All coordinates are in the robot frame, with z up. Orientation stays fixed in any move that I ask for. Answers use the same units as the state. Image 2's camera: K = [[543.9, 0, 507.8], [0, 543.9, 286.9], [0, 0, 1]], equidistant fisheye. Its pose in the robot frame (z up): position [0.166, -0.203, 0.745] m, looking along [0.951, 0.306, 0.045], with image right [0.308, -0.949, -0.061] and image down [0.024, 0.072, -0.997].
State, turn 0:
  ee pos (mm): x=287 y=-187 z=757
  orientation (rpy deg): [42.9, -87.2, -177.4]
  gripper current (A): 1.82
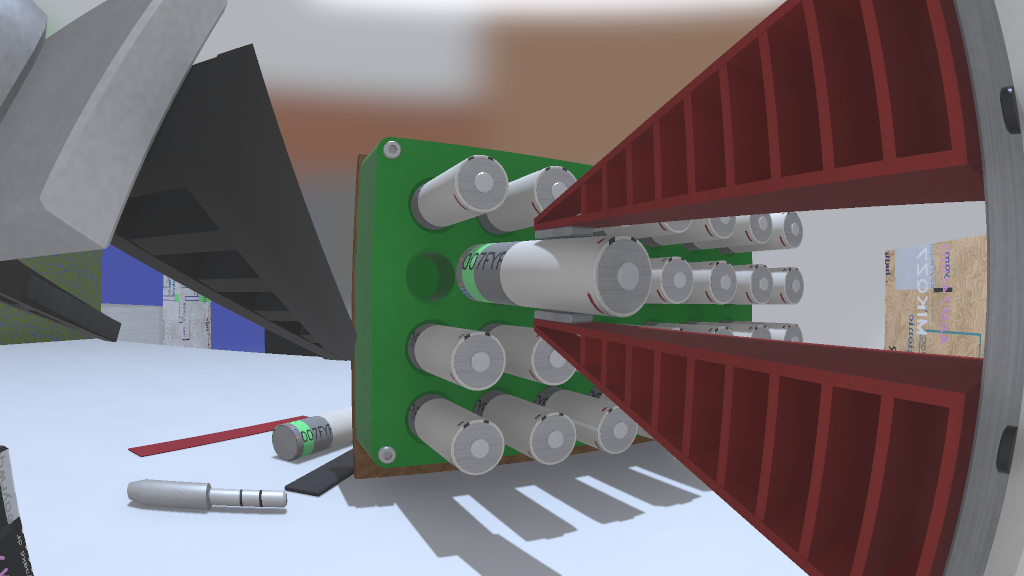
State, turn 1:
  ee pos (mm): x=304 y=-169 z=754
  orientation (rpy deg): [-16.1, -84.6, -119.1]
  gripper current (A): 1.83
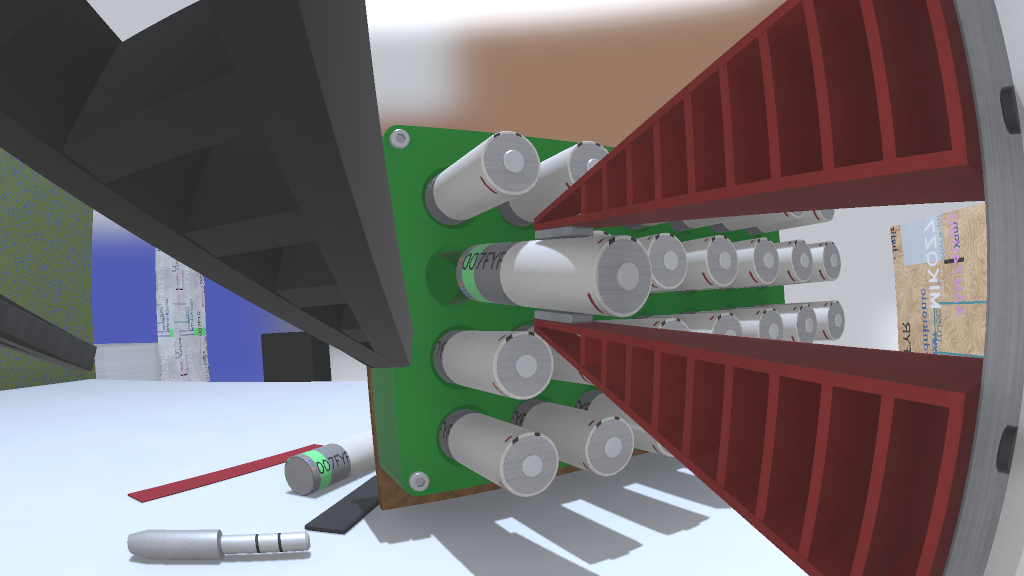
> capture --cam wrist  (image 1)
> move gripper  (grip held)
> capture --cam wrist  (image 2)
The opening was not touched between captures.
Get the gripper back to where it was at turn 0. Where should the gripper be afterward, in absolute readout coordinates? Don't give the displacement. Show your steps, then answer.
Now at x=304 y=-169 z=754
Move by x=-17 y=-18 z=3
x: 304 - 17 = 287
y: -169 - 18 = -187
z: 754 + 3 = 757
Final answer: x=287 y=-187 z=757

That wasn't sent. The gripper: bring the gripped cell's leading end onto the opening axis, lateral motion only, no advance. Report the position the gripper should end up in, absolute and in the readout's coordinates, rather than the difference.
x=302 y=-167 z=754

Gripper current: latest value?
1.83 A
